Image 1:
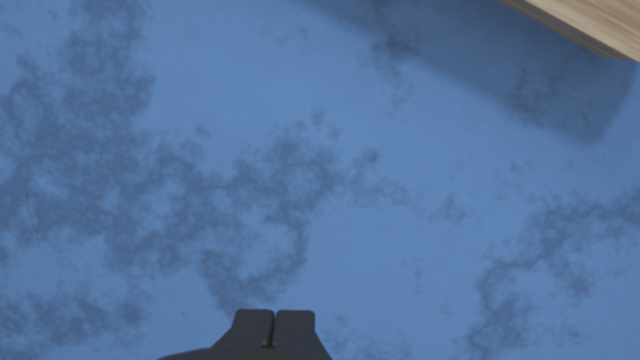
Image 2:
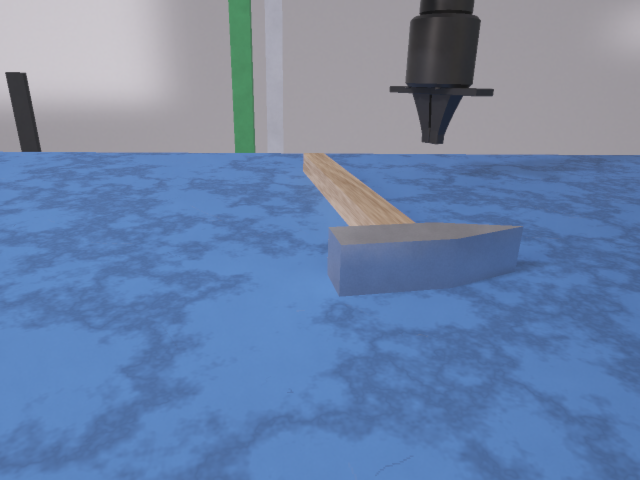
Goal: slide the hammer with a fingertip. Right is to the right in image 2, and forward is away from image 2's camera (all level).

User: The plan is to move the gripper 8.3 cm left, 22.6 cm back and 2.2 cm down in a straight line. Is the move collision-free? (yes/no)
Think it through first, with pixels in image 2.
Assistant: Path of the gripper's tip: [432, 142] to [366, 250]
Height above the table: 3.4 cm to 1.3 cm
After 18.2 cm, a finger hits the hammer at [398, 213].
Answer: no
